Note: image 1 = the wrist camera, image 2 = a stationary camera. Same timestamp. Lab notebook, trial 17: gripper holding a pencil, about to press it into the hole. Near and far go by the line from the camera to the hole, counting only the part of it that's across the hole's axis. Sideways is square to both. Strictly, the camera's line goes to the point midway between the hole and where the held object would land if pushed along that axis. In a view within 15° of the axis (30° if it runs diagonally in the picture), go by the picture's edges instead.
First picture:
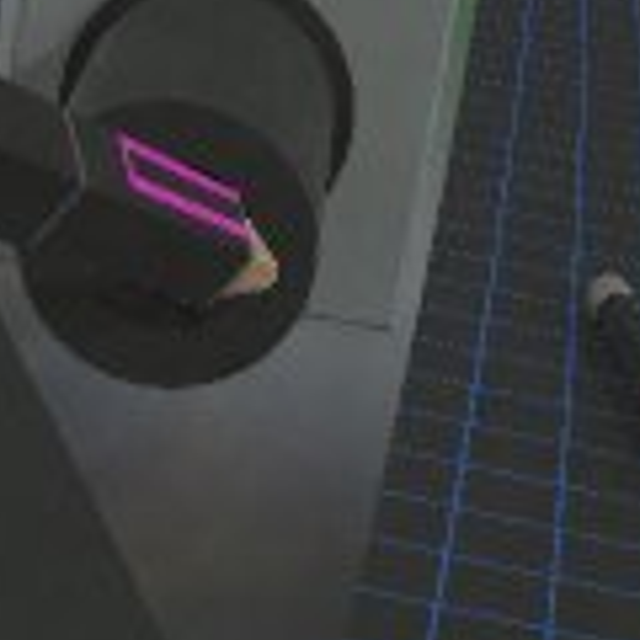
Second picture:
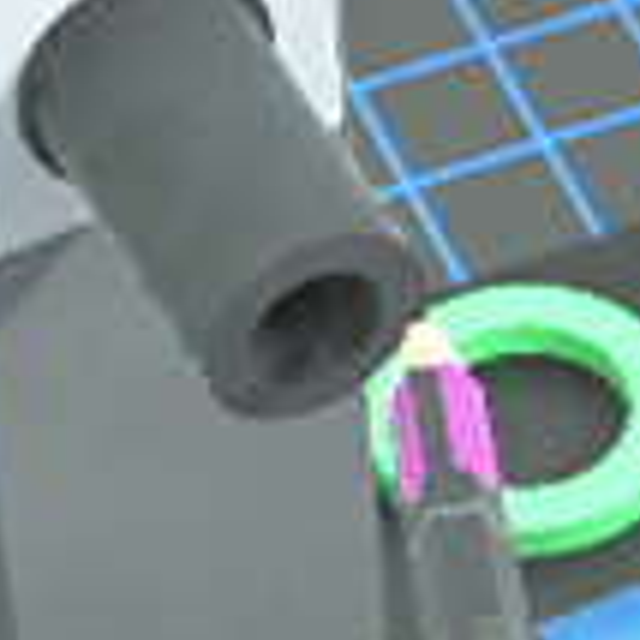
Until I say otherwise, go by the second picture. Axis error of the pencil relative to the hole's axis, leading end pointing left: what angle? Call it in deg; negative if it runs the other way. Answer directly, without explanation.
-10
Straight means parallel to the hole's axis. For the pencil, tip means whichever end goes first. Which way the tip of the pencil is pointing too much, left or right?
It points too much to the right.
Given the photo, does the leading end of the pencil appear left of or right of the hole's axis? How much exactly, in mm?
Right, 8.9 mm
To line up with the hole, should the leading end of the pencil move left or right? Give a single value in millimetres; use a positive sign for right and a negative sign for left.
-8.9
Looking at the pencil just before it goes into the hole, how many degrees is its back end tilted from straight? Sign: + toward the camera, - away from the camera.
+30°
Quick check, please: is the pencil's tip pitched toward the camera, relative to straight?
No
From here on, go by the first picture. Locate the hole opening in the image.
x=166, y=247
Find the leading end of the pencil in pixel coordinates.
x=280, y=279
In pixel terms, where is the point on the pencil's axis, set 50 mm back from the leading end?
x=17, y=170
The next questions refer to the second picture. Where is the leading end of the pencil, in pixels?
x=418, y=313
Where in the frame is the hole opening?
x=316, y=327
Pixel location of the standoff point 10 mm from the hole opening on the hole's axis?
x=362, y=396
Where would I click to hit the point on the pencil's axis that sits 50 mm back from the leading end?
x=460, y=546
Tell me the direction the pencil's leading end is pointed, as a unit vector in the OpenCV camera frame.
[-0.10, -0.47, 0.88]
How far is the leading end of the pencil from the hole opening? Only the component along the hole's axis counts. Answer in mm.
3.3 mm
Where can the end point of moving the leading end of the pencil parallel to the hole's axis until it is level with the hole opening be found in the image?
x=402, y=291
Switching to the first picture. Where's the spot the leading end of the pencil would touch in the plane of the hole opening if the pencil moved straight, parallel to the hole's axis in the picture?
x=282, y=265
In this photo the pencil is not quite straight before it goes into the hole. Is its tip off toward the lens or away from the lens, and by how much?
Away from the lens, 24°
